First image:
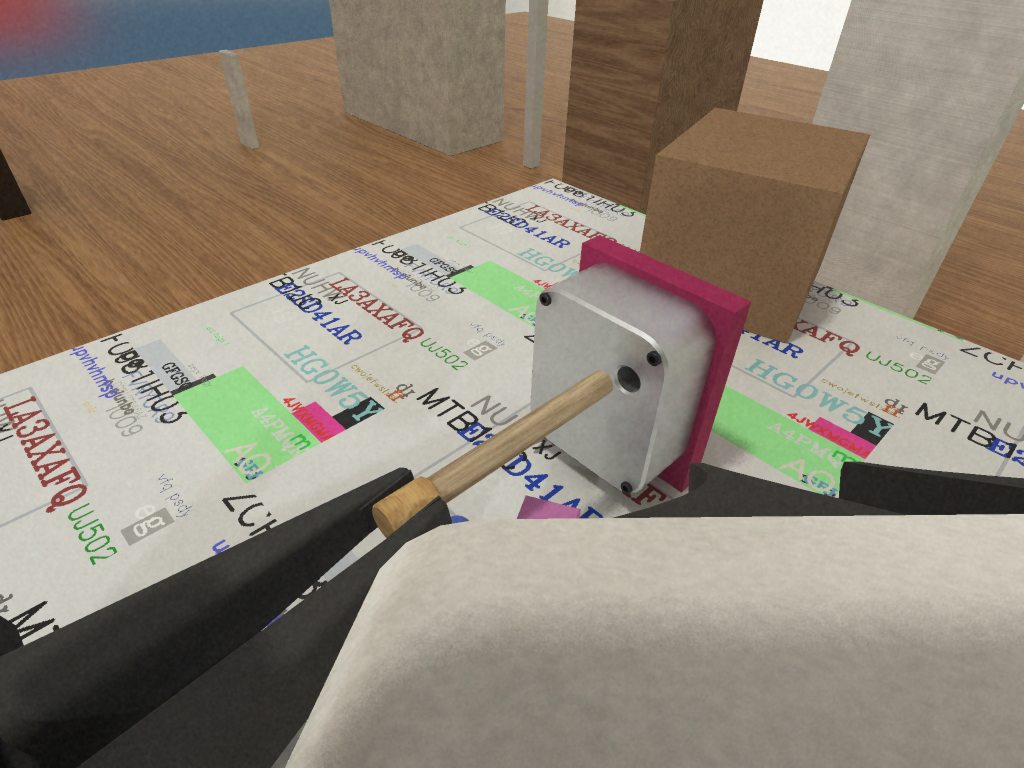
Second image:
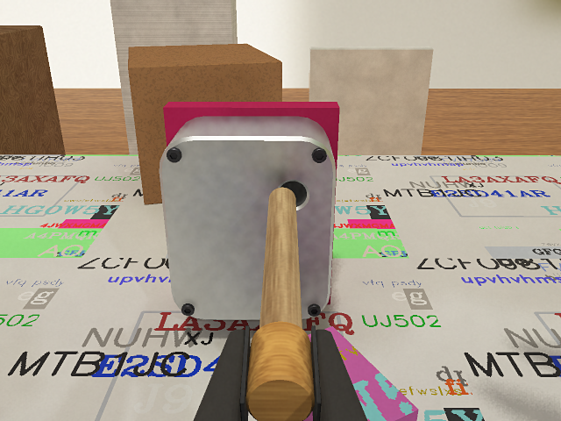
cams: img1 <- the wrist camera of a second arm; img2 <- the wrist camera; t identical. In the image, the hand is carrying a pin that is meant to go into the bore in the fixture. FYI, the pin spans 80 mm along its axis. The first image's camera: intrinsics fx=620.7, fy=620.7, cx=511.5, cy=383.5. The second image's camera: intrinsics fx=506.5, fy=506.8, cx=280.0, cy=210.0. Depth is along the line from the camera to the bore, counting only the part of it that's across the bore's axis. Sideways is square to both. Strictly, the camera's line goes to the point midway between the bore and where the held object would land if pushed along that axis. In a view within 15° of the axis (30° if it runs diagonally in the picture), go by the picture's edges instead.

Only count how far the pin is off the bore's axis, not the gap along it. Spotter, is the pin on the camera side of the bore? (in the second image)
Yes

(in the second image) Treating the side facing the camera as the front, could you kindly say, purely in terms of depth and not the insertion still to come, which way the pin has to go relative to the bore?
Toward the back

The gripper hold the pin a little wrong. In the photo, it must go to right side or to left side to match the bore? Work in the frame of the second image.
Right side
